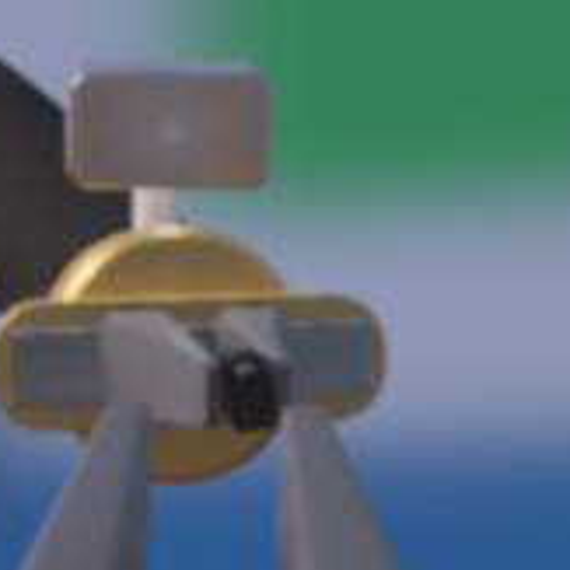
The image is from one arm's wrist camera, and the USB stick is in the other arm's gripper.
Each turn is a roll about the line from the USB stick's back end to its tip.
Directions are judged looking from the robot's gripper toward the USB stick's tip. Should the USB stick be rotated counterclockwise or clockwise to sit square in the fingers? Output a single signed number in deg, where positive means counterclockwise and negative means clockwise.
12
